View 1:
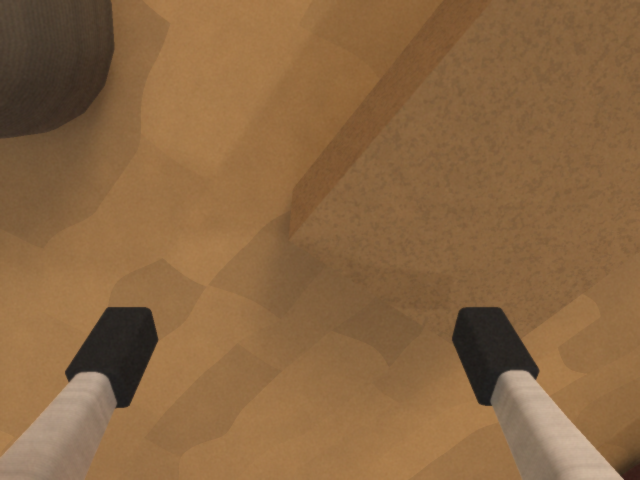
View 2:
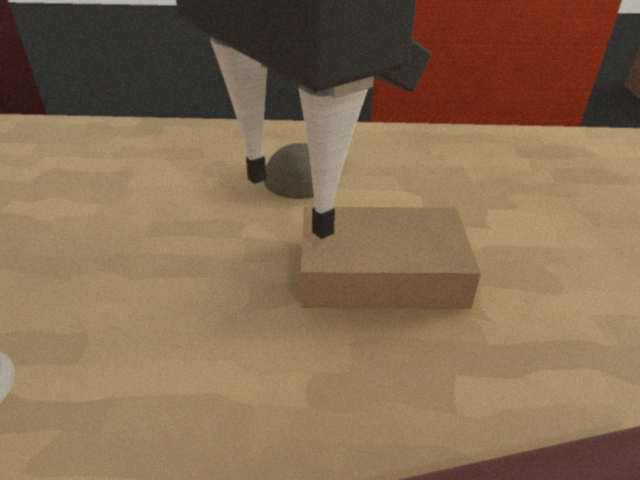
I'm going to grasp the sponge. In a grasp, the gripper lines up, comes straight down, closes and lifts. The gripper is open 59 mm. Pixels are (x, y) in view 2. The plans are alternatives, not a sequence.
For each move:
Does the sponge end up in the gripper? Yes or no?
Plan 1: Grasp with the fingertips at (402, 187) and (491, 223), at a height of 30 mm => No
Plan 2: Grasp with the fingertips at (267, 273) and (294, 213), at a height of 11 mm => No
